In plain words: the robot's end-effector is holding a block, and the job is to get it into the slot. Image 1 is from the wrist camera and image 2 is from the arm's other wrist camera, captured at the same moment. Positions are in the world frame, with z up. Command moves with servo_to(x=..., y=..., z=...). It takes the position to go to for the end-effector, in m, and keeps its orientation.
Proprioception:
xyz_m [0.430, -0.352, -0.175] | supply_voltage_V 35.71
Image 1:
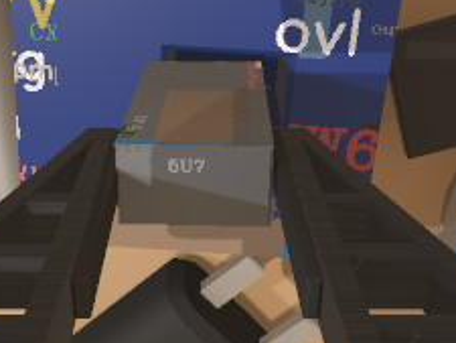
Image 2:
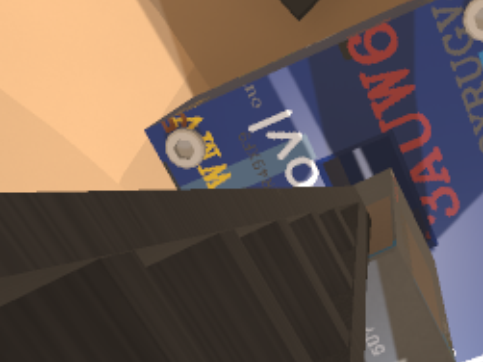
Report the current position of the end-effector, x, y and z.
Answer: [0.430, -0.352, -0.175]
